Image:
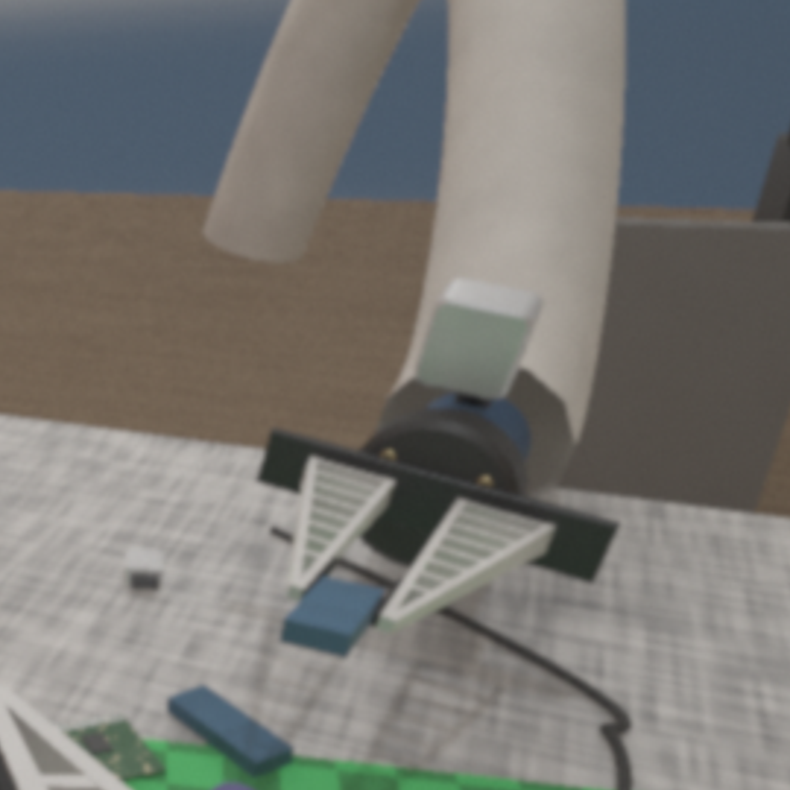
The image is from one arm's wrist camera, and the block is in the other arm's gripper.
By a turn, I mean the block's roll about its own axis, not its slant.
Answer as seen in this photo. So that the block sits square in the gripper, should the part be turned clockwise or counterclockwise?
clockwise
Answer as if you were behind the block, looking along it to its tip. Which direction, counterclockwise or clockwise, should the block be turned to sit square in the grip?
counterclockwise
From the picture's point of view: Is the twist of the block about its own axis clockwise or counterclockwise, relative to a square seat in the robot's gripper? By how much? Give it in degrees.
7° counterclockwise
